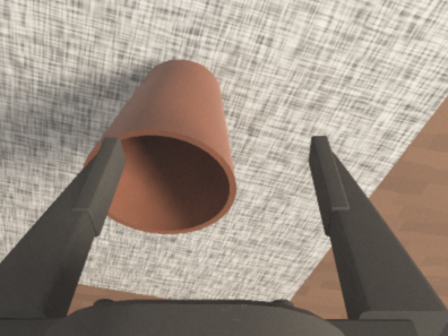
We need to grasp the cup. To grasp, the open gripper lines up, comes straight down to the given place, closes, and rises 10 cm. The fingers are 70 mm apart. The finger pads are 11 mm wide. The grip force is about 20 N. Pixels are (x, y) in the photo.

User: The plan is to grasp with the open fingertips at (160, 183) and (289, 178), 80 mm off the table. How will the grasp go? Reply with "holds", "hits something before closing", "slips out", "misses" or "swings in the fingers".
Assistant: holds
